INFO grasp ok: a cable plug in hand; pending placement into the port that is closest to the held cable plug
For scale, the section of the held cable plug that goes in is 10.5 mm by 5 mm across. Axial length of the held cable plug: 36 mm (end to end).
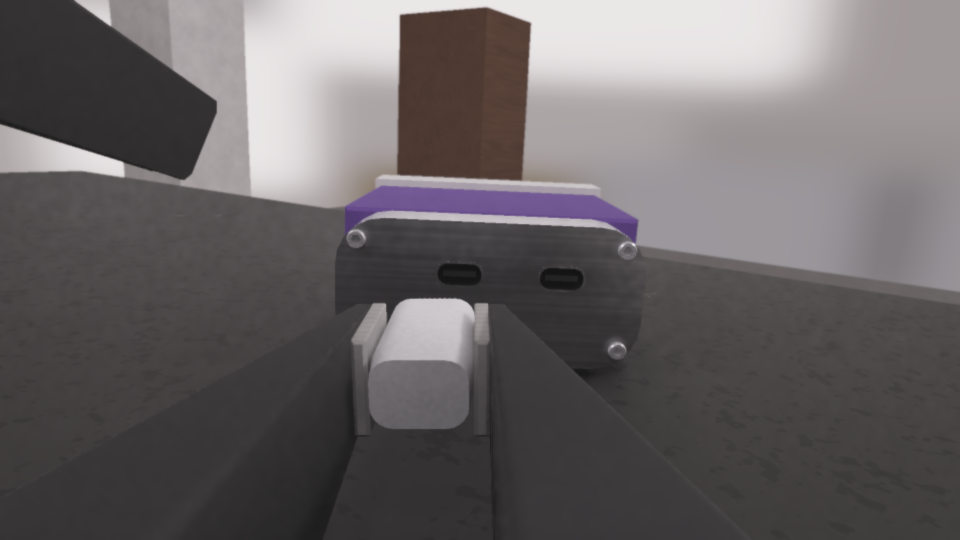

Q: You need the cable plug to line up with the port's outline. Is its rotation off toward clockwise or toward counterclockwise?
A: It's off toward counterclockwise.
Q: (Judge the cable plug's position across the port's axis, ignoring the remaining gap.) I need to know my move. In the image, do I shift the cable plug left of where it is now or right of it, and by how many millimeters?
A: Right of it, 3 mm
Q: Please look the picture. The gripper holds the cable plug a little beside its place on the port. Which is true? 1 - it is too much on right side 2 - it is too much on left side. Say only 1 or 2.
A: 2
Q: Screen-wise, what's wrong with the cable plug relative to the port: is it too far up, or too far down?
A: It's too far up on the screen.
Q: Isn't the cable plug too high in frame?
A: Yes
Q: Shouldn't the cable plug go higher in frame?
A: No
